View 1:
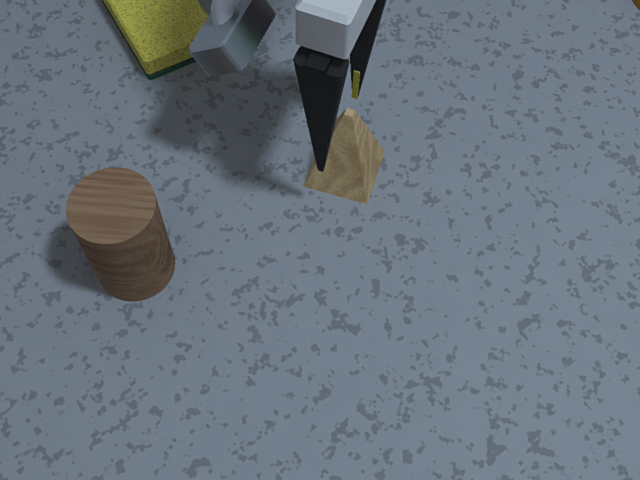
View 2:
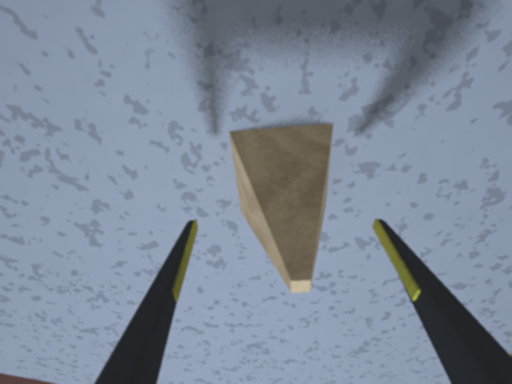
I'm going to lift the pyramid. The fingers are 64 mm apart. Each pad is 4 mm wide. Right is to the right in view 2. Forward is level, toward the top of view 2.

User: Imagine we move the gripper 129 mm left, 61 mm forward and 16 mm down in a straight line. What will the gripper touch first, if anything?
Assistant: Nothing
